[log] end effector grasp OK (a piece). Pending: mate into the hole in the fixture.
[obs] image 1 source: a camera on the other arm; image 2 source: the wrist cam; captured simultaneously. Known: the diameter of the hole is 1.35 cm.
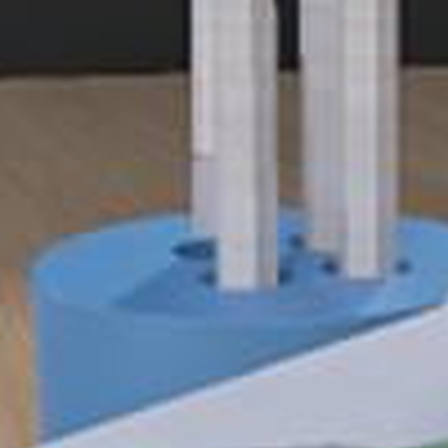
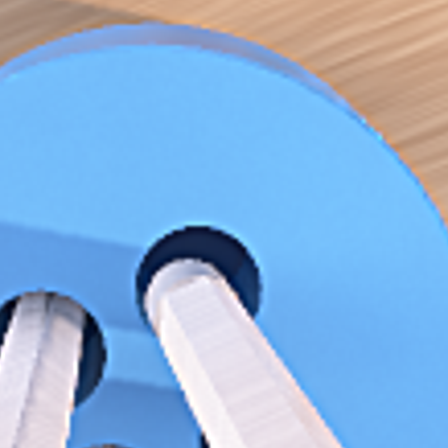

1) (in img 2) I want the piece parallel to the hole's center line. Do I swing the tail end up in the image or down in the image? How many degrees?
Up, 1 degree
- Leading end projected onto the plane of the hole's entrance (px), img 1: (222, 251)
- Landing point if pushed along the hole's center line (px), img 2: (187, 298)
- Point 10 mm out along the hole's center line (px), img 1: (216, 186)
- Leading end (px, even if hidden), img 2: (187, 300)

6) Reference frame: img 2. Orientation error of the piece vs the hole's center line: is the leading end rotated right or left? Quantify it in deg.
Left, 5 degrees

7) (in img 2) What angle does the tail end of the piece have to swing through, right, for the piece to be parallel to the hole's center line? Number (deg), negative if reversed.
-5
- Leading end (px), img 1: (222, 240)
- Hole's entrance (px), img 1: (217, 249)
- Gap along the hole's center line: 2 mm

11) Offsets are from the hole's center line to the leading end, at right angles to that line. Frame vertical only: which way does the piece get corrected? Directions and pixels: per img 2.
Toward the top

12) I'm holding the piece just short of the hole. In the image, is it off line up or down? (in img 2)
down
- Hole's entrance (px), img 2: (198, 289)
